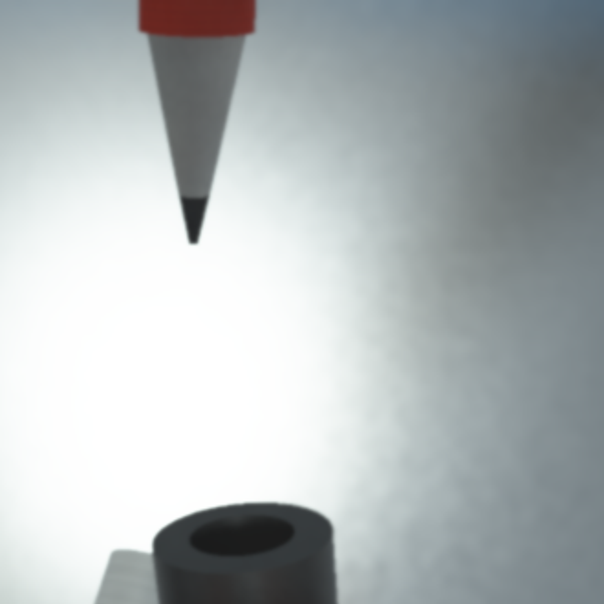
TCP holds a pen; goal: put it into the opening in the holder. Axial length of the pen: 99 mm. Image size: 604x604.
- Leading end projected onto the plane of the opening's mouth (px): (223, 544)
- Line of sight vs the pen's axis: 75°
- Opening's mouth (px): (241, 534)
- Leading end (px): (193, 244)

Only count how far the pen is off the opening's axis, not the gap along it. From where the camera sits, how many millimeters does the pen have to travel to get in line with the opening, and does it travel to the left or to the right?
1.7 mm, to the right
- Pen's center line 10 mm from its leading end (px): (195, 112)

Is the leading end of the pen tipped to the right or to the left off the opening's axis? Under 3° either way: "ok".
Left

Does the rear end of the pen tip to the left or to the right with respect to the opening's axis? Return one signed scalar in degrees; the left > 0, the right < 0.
-7
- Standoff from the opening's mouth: 26.1 mm
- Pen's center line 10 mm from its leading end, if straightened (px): (180, 111)

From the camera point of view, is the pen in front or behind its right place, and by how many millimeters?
In front, 1.7 mm

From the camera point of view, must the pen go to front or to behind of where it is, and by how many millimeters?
To behind, 1.7 mm
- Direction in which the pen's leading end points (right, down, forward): [-0.01, 0.88, 0.48]

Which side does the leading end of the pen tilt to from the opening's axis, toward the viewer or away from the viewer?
Away
